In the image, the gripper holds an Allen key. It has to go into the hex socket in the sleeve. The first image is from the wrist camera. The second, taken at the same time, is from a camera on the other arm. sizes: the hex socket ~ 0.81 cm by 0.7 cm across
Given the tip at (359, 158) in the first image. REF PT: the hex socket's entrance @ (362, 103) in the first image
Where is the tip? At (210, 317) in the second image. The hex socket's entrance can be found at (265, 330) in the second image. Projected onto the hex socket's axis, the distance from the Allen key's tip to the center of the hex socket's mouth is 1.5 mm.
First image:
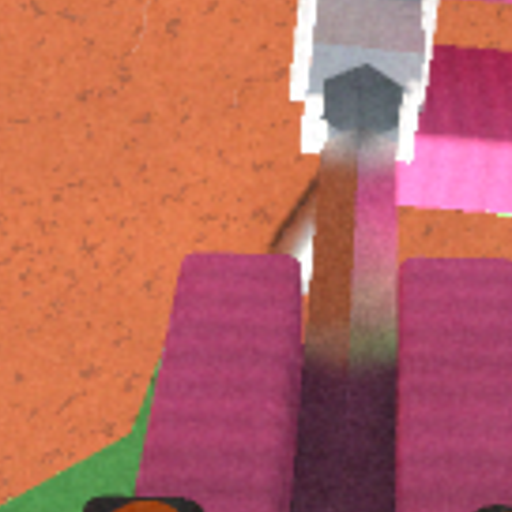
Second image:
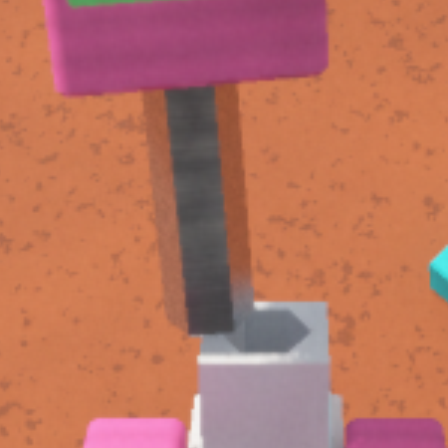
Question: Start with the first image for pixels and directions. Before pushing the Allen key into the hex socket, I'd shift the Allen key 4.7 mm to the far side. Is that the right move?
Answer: No. That move goes the wrong way. Swing the Allen key's tail end 3° to the near side, pivoting on its tip. Roll it 6° clockwise, as seen from its tail end. Shift the Allen key 4.7 mm to the near side. Then slide it straight in.
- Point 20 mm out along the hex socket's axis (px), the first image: (359, 236)
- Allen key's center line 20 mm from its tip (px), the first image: (352, 310)
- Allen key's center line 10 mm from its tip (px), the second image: (201, 214)
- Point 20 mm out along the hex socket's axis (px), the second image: (262, 119)
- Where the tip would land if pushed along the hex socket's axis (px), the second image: (211, 332)
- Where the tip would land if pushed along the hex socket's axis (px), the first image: (360, 149)

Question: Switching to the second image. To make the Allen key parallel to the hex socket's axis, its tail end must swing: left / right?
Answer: Right

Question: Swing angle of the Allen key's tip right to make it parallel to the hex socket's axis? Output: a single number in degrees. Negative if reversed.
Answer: -3

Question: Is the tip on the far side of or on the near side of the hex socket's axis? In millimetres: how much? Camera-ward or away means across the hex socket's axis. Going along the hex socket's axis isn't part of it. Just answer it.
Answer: 0.0 mm

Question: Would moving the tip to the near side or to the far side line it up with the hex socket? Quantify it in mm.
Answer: 0.0 mm
